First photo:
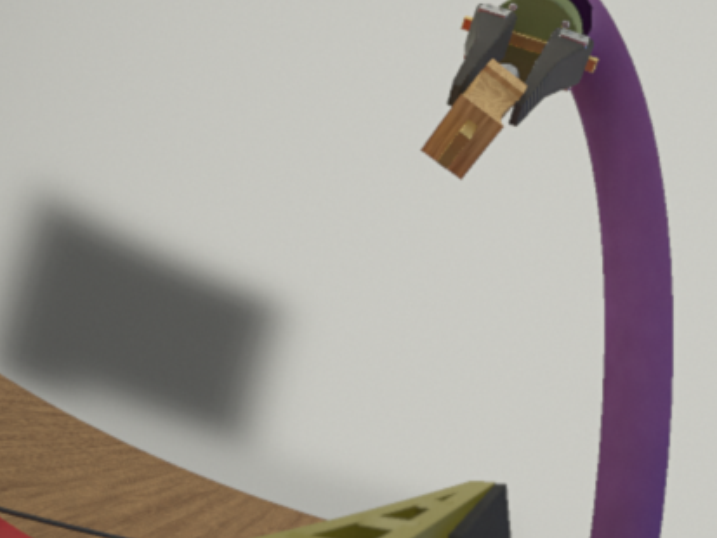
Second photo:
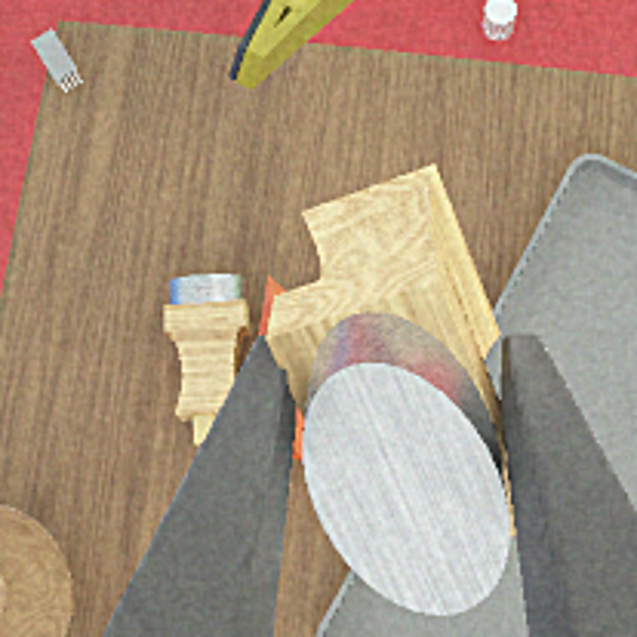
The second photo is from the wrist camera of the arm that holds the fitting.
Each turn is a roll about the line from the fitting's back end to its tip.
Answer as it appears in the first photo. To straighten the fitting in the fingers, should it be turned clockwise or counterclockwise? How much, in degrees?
21° counterclockwise
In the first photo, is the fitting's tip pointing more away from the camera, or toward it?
Toward
